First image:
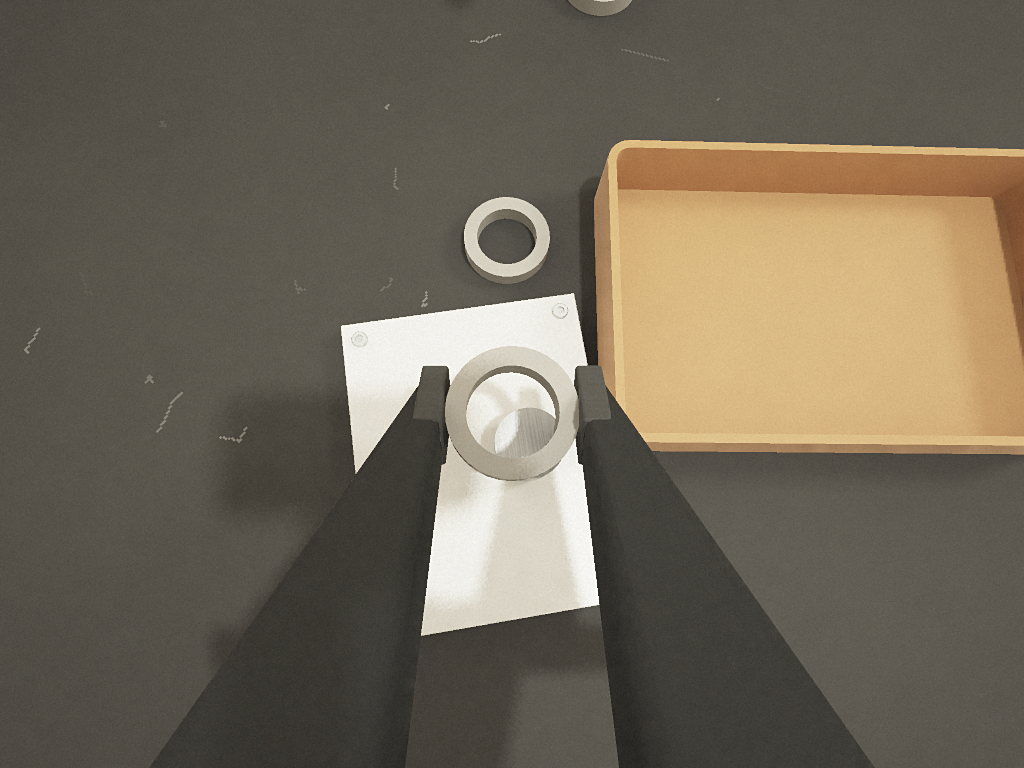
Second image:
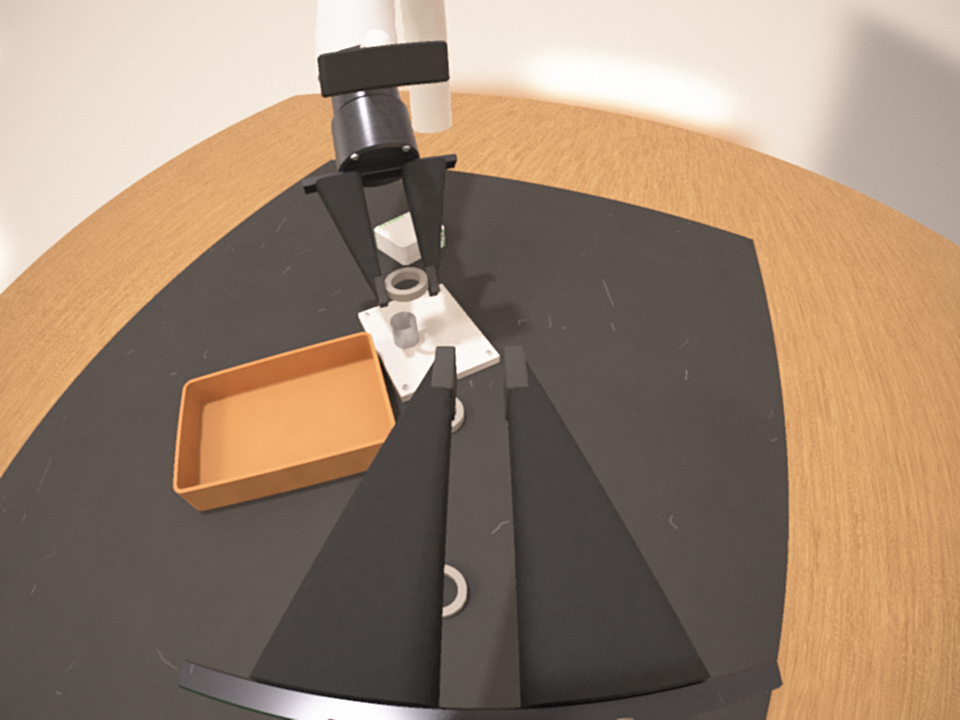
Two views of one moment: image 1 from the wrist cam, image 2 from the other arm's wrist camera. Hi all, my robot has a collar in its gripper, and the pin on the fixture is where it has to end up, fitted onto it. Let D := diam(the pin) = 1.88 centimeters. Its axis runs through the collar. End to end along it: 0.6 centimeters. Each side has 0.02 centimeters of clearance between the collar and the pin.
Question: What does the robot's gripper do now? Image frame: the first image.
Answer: Swing the collar's back end 2 degrees left, pivoting on its lower end. Move the collar 5.8 mm right and 2.6 mm toward the bottom of the picture. Then slide it straight on.
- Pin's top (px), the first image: (530, 442)
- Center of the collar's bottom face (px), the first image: (510, 416)
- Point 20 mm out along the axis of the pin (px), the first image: (535, 433)
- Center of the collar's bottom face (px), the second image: (407, 288)
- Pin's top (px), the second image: (403, 320)
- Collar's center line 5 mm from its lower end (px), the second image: (406, 282)
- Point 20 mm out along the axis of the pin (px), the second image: (399, 298)
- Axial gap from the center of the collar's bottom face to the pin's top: 28.5 mm
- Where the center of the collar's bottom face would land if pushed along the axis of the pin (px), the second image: (412, 320)
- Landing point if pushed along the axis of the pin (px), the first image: (508, 432)

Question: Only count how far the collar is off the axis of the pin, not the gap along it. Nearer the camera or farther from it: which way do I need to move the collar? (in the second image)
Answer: Farther from it.

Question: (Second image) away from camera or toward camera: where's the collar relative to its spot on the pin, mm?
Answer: toward camera, 1.9 mm

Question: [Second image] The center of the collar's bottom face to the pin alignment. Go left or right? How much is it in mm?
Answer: 6.1 mm left

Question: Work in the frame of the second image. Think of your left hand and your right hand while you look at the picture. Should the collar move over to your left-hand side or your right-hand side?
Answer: It should move over to the left-hand side.
